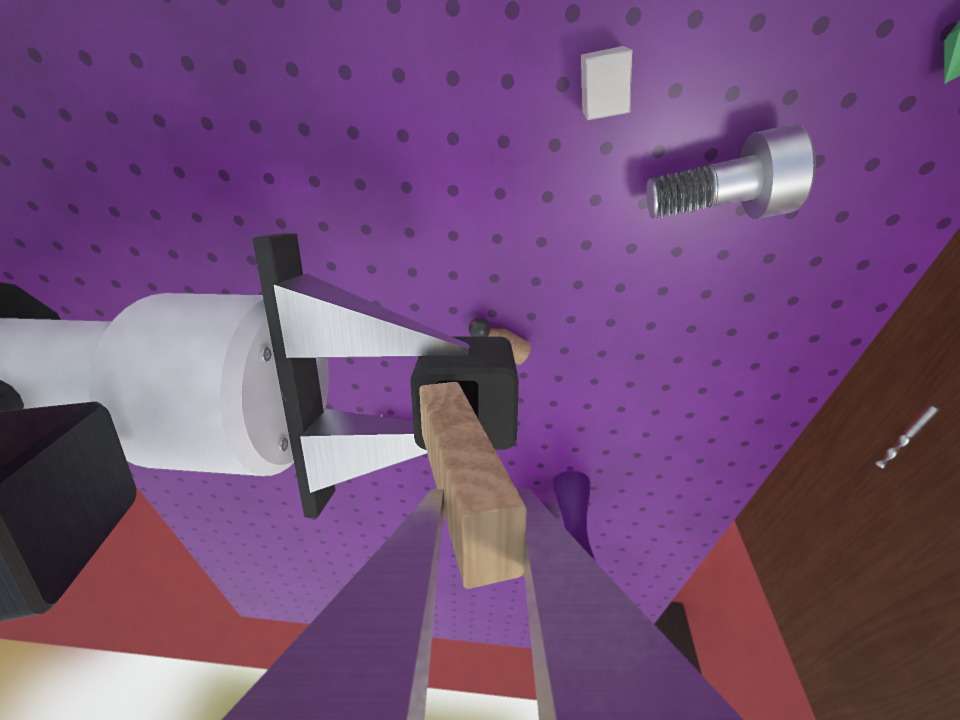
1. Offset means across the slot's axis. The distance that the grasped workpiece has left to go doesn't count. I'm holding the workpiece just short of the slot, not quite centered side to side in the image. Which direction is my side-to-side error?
Leftward.
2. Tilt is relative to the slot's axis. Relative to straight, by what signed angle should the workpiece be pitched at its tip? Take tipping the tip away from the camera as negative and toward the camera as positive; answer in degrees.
+2.5°
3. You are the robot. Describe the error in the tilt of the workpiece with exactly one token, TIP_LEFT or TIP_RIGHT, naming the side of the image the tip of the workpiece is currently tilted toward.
TIP_LEFT
